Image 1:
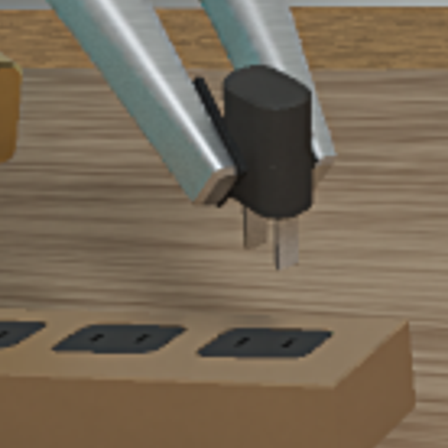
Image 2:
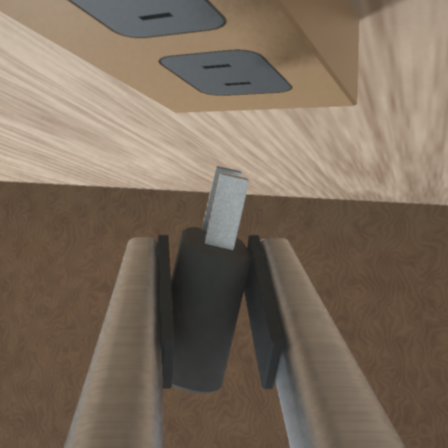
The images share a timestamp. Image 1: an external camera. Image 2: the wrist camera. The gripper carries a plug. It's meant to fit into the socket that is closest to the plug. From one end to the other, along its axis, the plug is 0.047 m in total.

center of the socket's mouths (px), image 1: (264, 342)
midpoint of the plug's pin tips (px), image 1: (271, 256)
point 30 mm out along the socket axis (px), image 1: (252, 226)
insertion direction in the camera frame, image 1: [0.08, 0.95, 0.30]
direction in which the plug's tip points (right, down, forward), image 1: [-0.01, 0.83, 0.56]
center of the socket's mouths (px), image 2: (227, 75)
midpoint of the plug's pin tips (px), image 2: (231, 171)
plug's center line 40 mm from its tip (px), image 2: (193, 339)
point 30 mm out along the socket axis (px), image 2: (217, 203)
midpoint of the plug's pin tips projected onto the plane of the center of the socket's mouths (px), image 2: (238, 79)
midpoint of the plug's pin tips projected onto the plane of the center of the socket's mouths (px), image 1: (280, 341)
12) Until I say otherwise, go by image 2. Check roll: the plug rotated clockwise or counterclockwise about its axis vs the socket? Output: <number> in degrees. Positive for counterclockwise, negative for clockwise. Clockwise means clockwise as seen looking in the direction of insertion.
-30.2
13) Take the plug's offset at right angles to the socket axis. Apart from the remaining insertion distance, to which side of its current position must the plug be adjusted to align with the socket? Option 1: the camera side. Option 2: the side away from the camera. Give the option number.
1
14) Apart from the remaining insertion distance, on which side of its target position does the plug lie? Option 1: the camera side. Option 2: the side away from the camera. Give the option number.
2
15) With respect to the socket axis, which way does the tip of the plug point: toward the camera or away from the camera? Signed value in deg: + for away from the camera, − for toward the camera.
-15.1
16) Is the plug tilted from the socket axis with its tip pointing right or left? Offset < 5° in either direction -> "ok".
right
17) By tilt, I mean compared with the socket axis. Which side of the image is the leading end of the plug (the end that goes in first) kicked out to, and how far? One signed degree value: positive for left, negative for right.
-8.3°
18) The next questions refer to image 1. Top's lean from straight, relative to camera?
16.8° toward the camera.
